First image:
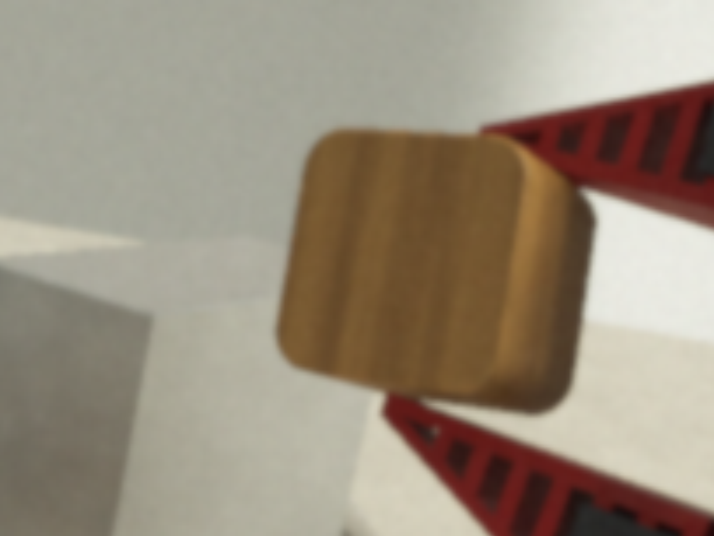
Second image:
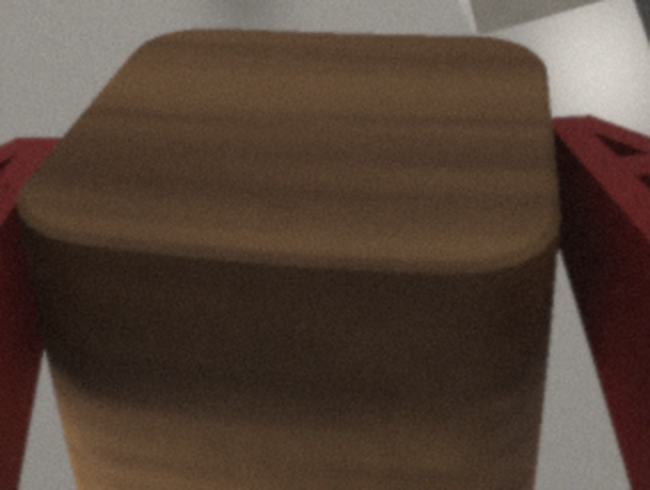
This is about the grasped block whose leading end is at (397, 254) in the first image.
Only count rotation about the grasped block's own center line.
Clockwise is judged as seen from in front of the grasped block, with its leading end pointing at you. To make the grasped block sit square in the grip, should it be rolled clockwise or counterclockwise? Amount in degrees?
Clockwise, 11 degrees

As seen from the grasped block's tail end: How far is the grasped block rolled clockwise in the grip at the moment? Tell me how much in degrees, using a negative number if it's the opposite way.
+11
